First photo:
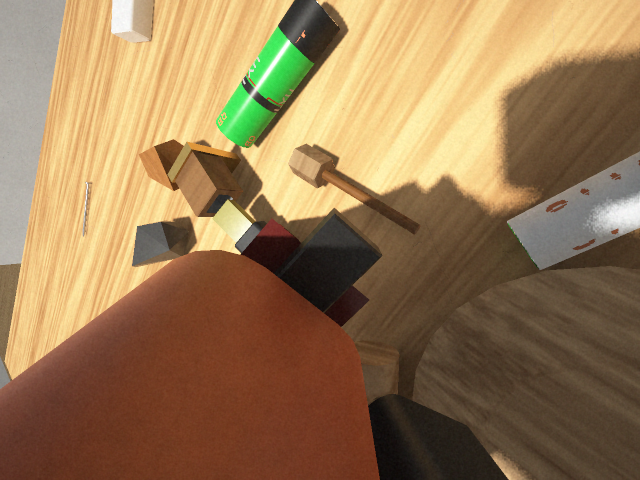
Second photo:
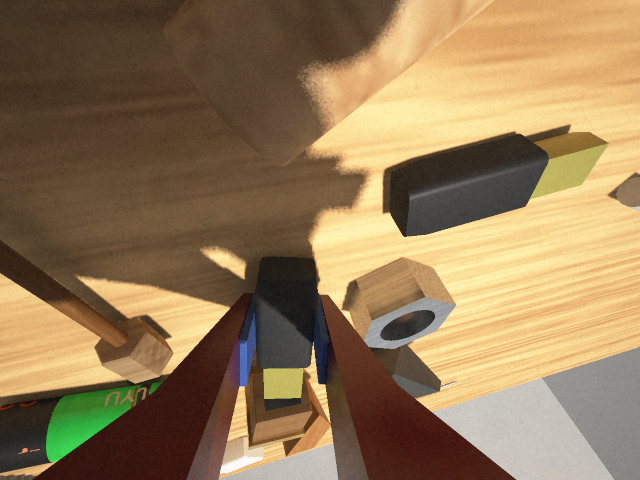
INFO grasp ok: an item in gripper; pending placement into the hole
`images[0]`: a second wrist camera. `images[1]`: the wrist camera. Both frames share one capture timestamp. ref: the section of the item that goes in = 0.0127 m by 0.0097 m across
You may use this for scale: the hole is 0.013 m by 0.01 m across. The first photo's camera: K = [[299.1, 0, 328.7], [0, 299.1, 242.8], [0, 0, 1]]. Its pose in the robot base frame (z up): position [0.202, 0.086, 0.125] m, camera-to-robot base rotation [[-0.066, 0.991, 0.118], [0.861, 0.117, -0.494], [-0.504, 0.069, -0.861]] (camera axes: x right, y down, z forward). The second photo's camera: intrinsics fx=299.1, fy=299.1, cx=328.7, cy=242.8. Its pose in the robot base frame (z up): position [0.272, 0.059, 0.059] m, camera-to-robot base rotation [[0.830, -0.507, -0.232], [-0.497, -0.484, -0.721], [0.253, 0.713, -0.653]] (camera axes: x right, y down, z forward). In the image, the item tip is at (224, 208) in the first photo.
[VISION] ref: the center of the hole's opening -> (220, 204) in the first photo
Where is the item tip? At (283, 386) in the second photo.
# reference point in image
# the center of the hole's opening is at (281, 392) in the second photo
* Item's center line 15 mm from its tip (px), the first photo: (245, 229)
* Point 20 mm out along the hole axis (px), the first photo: (240, 235)
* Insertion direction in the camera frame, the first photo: [-0.57, -0.78, 0.27]
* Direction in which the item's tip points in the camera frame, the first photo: [-0.72, -0.70, 0.05]
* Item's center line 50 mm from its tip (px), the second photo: (287, 274)
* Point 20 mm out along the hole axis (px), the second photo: (289, 369)
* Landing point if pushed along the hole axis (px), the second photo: (282, 389)
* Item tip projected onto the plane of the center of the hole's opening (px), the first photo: (222, 204)
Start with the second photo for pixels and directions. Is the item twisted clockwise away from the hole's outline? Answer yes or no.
Yes
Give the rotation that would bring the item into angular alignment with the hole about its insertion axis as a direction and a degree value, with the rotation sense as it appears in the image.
anticlockwise 12 deg
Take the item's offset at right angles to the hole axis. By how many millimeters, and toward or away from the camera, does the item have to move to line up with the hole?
1 mm toward the camera.
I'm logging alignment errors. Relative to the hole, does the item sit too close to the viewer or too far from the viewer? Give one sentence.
It sits too far from the viewer.
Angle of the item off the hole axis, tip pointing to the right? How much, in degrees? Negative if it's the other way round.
10
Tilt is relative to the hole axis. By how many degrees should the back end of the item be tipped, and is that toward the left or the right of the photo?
10°, toward the right.
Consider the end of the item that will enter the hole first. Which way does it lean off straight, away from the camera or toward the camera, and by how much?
Toward the camera, 12°
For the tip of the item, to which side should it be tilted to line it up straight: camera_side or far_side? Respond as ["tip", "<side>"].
["tip", "far_side"]
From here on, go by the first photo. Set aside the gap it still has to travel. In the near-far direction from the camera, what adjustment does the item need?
Move it nearer the camera.
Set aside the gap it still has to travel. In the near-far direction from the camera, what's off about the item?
It's too far from the camera.
